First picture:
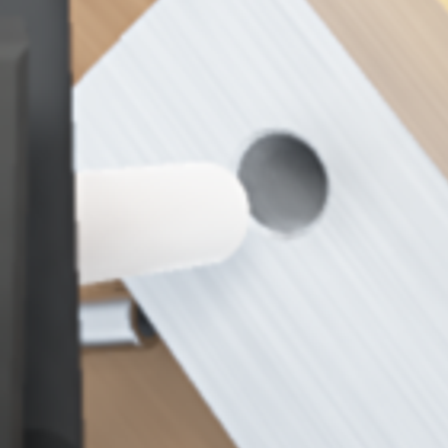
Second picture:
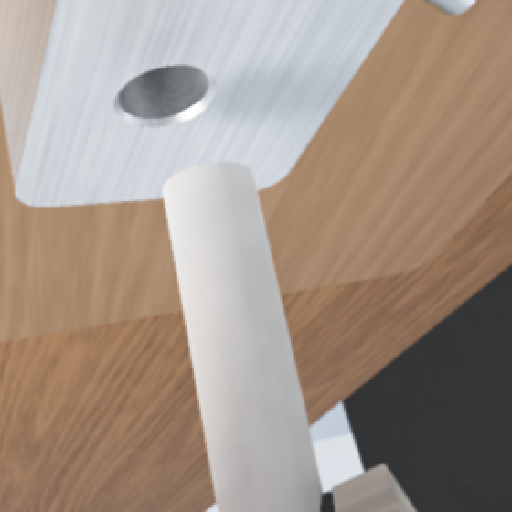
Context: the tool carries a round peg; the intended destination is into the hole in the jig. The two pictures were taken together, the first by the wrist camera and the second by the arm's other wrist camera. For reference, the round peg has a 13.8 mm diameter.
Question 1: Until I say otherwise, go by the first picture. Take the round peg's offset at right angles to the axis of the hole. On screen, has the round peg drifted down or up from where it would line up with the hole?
Down

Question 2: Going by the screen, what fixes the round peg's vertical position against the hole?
Bring it higher

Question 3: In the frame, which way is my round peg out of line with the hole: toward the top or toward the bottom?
bottom

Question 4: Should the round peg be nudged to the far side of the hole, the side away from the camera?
No

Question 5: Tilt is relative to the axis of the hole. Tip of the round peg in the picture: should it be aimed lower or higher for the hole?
higher

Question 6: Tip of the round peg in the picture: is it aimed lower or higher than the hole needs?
lower

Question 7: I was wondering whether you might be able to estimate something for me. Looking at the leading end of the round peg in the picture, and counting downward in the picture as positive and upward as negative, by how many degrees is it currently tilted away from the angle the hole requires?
+6°
